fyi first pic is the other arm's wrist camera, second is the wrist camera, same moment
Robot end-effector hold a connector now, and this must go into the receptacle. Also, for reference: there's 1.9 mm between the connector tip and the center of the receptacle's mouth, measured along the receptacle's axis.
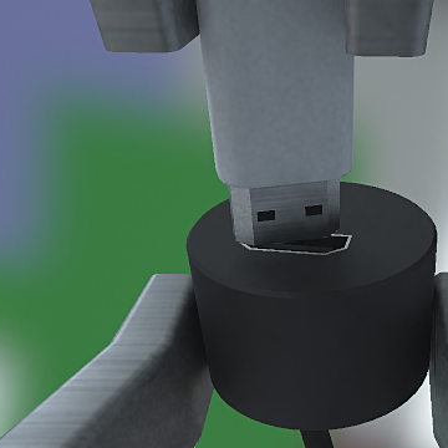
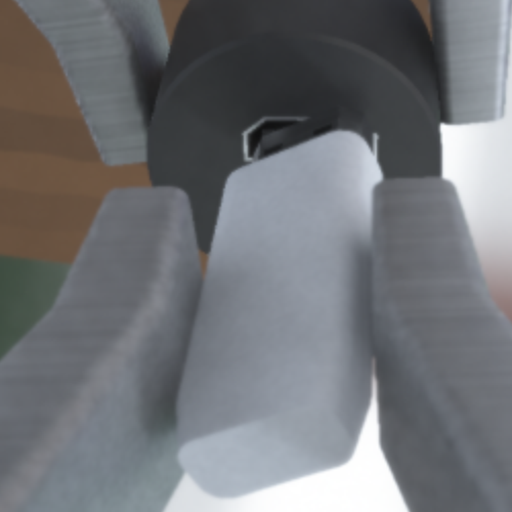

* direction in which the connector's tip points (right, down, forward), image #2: [0.05, -0.66, 0.75]
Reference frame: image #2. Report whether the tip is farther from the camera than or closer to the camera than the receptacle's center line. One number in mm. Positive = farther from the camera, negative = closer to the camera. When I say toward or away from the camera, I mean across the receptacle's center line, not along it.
-1.7
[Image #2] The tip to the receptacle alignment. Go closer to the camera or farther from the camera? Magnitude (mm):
1.7 mm farther
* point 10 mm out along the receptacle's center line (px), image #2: (307, 189)
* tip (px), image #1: (288, 234)
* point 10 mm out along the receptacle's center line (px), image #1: (286, 171)
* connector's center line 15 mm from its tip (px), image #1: (282, 122)
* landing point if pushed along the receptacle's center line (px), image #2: (310, 127)
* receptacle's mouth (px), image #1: (292, 242)
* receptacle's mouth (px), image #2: (310, 139)
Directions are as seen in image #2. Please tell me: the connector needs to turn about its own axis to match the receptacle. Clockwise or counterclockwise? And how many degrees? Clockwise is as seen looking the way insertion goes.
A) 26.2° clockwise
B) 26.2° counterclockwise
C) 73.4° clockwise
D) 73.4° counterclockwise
A
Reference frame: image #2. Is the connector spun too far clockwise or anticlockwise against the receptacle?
anticlockwise
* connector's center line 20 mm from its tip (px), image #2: (295, 240)
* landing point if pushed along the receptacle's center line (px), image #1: (289, 247)
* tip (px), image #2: (309, 136)
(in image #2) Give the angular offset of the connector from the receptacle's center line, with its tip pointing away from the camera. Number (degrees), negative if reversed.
1.1
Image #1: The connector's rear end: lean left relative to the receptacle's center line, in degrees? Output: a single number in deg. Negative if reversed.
-1.5
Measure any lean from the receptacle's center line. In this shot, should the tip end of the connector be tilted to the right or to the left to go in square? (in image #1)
It should be tilted to the right.
